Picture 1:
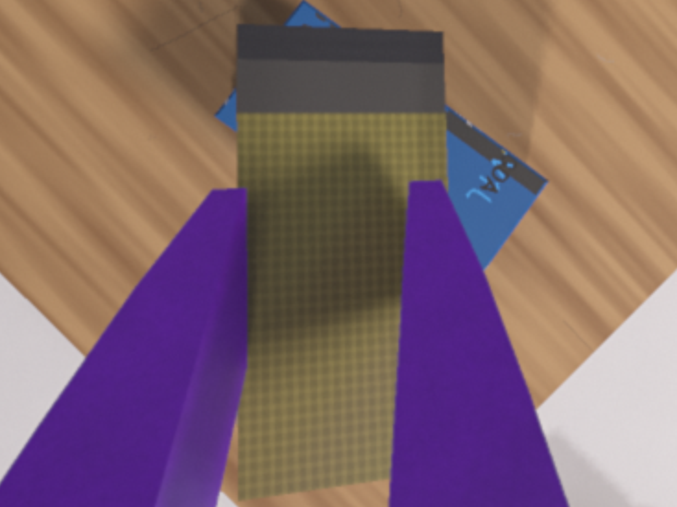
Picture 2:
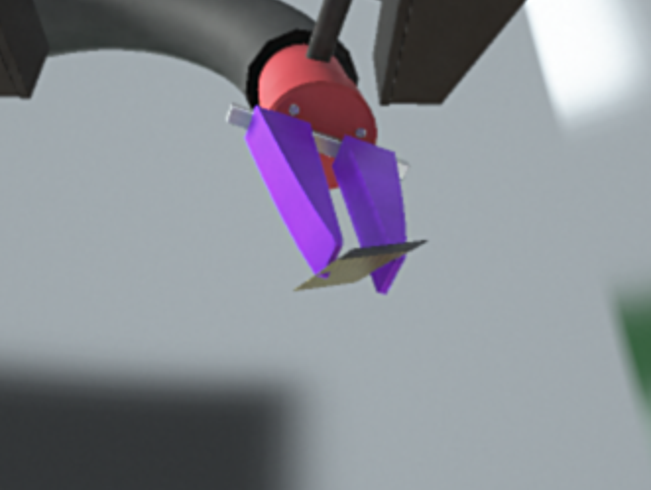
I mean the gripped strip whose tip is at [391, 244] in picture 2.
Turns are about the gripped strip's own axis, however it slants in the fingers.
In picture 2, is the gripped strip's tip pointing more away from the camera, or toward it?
Toward

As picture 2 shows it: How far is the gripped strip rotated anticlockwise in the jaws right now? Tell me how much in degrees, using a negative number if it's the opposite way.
22

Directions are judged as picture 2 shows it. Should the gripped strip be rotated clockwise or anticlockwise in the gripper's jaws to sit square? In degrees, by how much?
Clockwise, 22 degrees
